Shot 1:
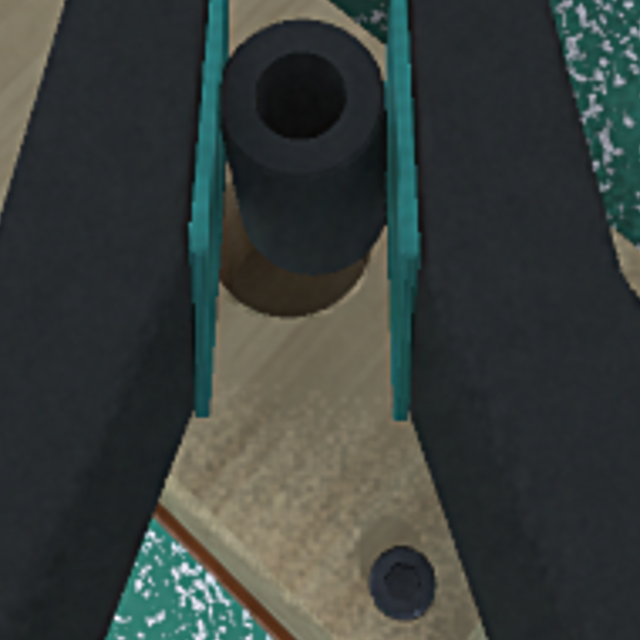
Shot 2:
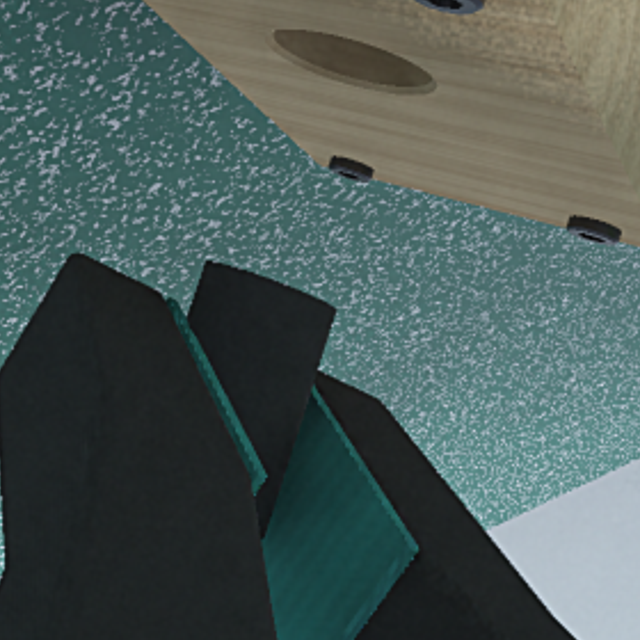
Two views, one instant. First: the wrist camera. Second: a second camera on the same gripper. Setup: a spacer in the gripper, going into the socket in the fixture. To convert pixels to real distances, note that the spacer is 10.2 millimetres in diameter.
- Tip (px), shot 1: (314, 199)
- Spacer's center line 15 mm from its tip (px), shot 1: (303, 115)
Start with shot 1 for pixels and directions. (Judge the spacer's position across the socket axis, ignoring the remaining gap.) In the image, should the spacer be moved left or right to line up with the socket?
Left
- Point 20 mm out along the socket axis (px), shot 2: (276, 286)
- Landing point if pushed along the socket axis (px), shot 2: (348, 43)
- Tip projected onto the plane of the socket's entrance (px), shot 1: (328, 293)
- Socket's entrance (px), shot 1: (289, 230)
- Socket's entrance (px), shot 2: (348, 62)
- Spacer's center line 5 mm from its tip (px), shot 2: (249, 346)
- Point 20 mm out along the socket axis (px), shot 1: (271, 135)
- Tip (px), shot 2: (269, 285)
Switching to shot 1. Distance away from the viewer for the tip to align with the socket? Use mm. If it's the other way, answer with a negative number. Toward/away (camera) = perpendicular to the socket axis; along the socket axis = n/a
5
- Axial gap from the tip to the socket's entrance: 21 mm
